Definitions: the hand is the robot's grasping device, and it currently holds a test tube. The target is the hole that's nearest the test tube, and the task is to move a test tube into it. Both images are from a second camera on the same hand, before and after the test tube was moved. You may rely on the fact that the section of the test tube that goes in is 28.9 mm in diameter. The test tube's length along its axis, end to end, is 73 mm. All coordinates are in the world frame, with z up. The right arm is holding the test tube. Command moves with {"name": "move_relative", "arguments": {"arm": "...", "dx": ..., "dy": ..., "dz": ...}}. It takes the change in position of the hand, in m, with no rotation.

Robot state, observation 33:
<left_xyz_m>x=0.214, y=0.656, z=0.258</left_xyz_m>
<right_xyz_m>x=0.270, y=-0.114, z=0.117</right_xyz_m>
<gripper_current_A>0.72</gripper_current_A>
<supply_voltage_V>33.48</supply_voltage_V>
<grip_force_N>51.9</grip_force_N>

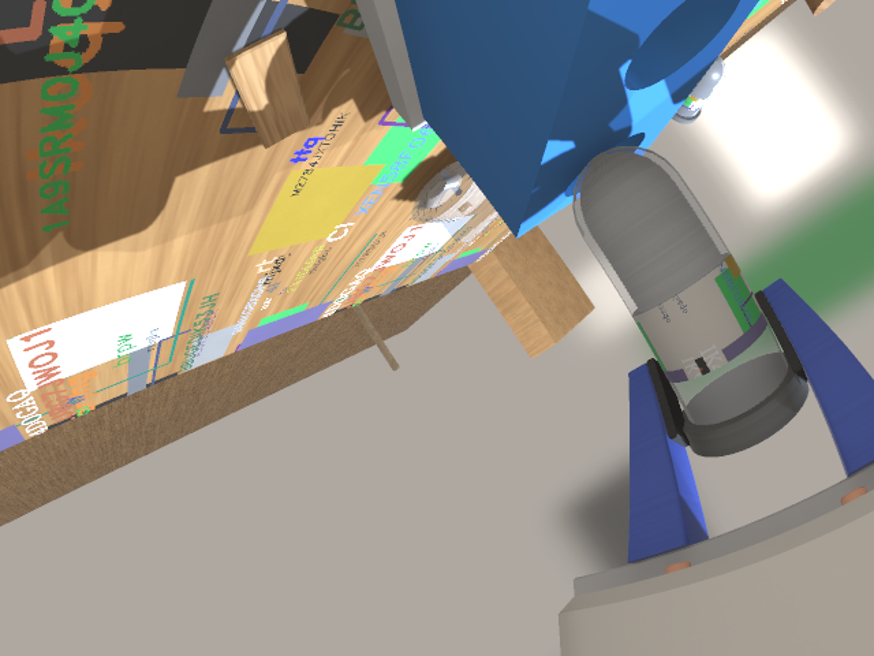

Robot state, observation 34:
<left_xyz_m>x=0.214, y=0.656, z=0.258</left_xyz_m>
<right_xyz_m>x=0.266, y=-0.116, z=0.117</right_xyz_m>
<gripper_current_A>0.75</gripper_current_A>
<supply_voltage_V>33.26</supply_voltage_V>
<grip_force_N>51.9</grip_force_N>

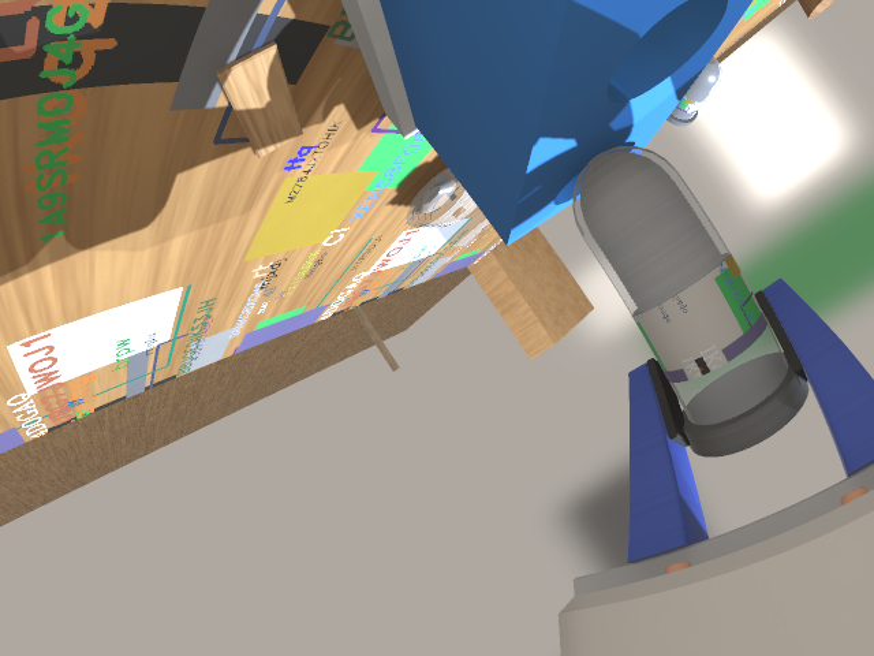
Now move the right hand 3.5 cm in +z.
{"name": "move_relative", "arguments": {"arm": "right", "dx": 0.000, "dy": 0.000, "dz": 0.035}}
